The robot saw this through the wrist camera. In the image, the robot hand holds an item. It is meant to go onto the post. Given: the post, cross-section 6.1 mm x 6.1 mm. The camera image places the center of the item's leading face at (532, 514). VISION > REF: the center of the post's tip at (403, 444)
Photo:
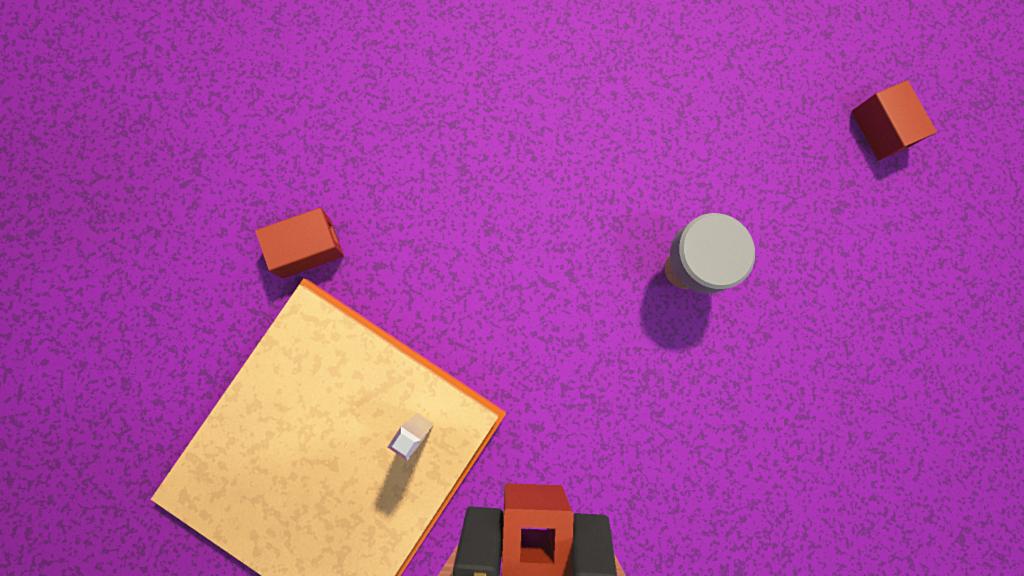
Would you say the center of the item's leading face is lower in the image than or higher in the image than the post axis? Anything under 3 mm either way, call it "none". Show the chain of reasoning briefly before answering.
Leading end at (532, 514), post at (403, 444)
Gap along the axis ≈ 8.6 mm
Pushed straight on, it lands at (531, 503)
Its miss has a component of 59.6 px toward the bottom of the picture
Scale that way ≈ 4.13 px/mm
Offset = 59.6 / 4.13 = 14.4 mm
Answer: Lower
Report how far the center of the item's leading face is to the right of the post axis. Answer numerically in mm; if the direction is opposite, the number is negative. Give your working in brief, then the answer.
Leading end at (532, 514), post at (403, 444)
Gap along the axis ≈ 8.6 mm
Pushed straight on, it lands at (531, 503)
Its miss has a component of 128.3 px to the right
Scale that way ≈ 4.05 px/mm
Offset = 128.3 / 4.05 = 31.7 mm
Answer: 31.7
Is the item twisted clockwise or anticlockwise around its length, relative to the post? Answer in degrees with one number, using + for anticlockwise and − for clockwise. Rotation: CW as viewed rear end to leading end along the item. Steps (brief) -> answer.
Across its leading end, its midline runs from (503, 512) to (562, 515)
Matched to the post, that would run from (508, 497) to (557, 530)
So it's rolled about 31° anticlockwise
Answer: 31
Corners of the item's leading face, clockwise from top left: (504, 482), (563, 484), (561, 545), (502, 543)
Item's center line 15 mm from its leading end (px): (536, 535)
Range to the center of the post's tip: 15.4 cm
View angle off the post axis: 14°
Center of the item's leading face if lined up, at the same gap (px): (396, 451)
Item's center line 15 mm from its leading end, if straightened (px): (536, 535)
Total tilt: 0°
